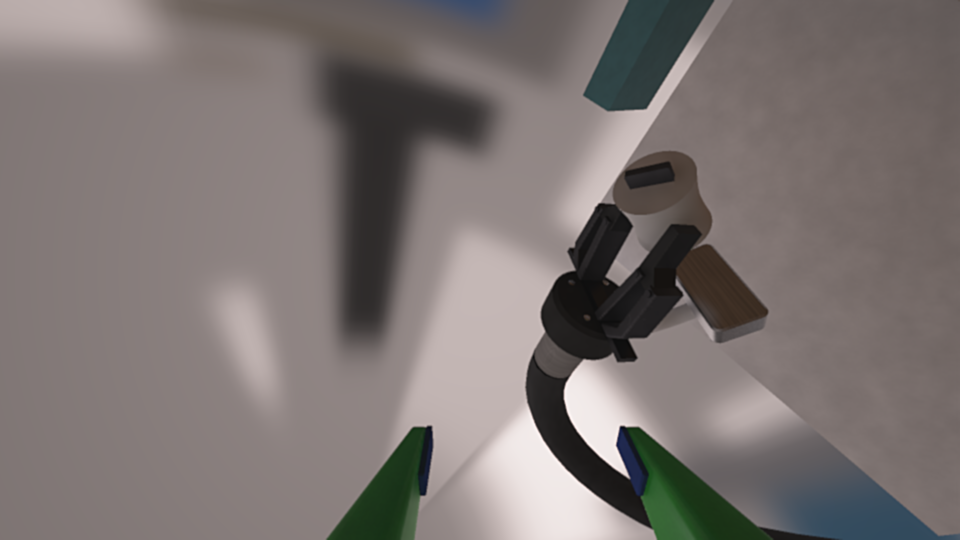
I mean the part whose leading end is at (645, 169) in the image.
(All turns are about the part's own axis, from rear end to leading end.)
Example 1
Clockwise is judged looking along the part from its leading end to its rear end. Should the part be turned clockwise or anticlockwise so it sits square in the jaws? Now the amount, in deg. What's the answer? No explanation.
anticlockwise, 32.0 degrees
